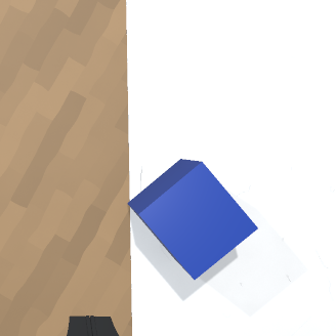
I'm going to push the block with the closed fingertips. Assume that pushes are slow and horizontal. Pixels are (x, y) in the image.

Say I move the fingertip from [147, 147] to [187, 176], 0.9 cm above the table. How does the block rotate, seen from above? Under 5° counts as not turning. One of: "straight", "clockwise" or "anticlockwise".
clockwise

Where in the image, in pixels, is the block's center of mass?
[186, 214]
